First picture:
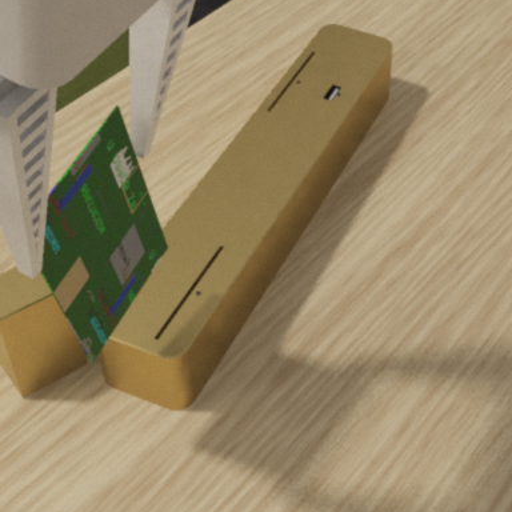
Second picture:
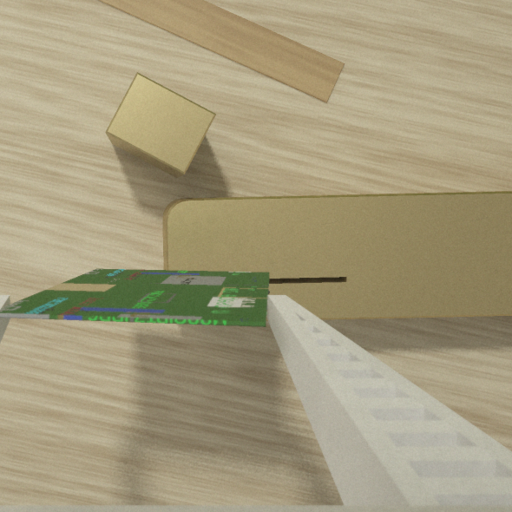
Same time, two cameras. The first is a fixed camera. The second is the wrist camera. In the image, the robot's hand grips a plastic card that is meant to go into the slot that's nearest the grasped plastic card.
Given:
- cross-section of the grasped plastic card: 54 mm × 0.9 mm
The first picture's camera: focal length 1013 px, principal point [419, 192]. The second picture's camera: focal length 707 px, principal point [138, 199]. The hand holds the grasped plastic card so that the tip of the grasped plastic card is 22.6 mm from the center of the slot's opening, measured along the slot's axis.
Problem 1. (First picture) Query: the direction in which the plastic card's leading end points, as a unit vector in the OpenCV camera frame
[-0.01, 0.58, 0.81]
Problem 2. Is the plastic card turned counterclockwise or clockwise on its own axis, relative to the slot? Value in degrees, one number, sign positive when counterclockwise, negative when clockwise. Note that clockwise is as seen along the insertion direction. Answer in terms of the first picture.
-1
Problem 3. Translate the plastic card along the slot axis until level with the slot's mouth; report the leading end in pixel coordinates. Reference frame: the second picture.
[177, 264]
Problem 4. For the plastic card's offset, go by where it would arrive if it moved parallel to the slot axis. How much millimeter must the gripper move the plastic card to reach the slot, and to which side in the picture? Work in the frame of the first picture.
23.2 mm to the right
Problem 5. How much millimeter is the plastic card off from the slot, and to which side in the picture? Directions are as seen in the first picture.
23.2 mm to the left
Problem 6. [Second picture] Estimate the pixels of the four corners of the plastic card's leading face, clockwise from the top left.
[100, 268], [265, 272], [264, 275], [100, 271]
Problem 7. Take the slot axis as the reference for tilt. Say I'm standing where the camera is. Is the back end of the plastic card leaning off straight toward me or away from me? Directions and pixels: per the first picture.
Toward
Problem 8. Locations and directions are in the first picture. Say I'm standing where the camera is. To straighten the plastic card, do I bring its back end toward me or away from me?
Away
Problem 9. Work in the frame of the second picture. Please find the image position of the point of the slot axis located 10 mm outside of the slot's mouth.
[271, 284]
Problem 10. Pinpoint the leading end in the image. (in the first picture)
[131, 302]
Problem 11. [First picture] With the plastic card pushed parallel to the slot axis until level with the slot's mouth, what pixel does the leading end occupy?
[137, 339]
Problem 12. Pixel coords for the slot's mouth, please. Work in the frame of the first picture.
[190, 290]
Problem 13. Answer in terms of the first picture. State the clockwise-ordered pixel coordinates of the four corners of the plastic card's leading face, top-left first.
[164, 249], [166, 250], [95, 359], [92, 359]
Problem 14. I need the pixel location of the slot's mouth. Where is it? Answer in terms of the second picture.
[266, 281]
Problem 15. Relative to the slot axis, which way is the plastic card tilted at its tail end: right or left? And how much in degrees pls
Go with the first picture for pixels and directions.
7° left
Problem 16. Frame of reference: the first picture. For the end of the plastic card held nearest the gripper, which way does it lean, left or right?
left
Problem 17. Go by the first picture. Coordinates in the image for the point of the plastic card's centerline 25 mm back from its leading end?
[115, 268]
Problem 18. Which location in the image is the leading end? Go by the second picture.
[181, 271]
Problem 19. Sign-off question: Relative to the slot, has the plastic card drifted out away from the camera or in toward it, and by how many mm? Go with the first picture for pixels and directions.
In toward the camera, 20.4 mm
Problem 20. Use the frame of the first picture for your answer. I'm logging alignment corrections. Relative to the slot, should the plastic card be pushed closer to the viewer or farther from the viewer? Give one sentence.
It should be pushed farther from the viewer.
